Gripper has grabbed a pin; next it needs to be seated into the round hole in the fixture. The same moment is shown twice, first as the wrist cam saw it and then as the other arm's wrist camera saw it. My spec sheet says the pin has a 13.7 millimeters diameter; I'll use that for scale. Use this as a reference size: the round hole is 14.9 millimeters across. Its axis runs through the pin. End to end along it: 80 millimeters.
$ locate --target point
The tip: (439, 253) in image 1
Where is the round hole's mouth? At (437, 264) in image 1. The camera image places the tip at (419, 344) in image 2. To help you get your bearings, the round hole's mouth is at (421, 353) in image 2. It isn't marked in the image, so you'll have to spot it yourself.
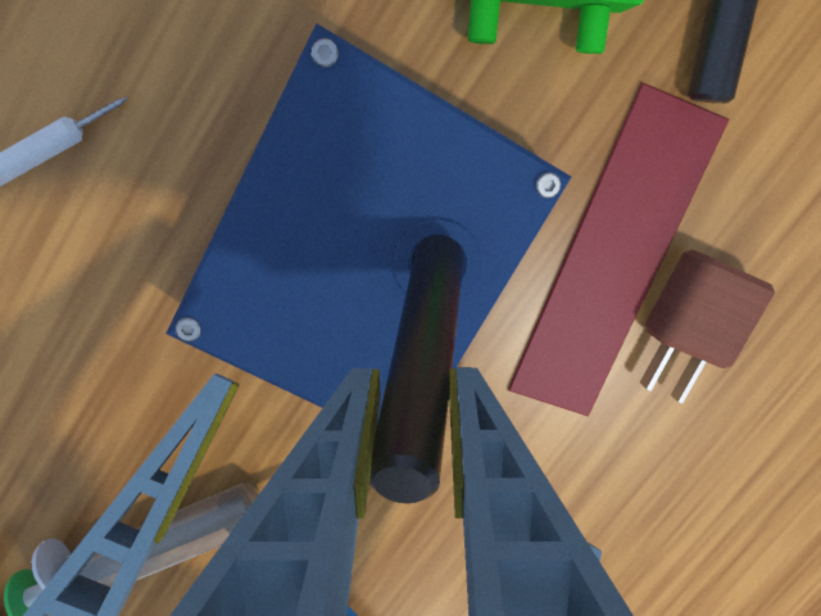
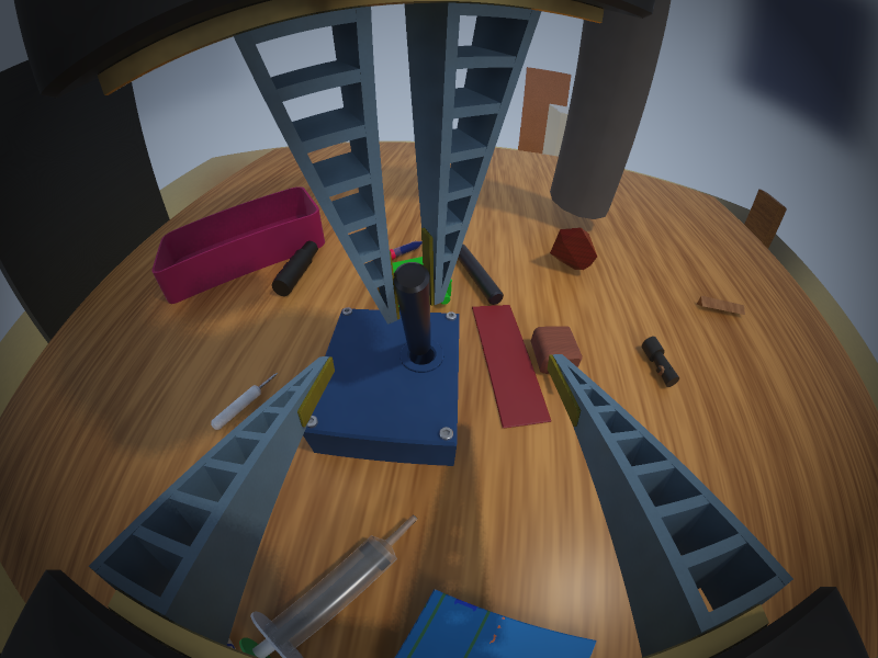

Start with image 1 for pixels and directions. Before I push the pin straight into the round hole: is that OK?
No. Swing the pin's back end 10 degrees right and 21 degrees up in the image, pivoting on its tip. Shift the pin 4 mm down in the image. Then guide it straight in.
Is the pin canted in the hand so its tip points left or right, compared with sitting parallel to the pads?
right
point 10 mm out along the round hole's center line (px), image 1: (441, 271)
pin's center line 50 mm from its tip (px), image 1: (419, 375)
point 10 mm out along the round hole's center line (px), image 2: (421, 342)
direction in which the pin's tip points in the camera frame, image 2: [-0.01, 0.37, 0.93]
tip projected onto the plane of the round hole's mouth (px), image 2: (419, 349)
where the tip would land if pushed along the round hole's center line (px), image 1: (438, 250)
